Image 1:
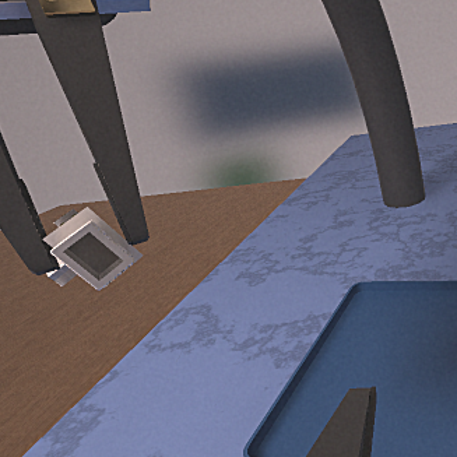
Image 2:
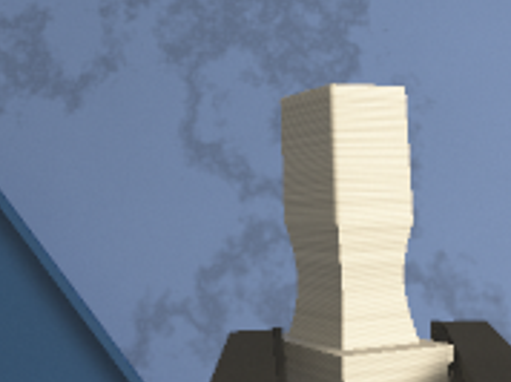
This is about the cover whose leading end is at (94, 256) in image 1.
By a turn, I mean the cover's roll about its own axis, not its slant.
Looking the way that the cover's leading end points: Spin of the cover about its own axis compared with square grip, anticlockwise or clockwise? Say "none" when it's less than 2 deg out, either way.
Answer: clockwise
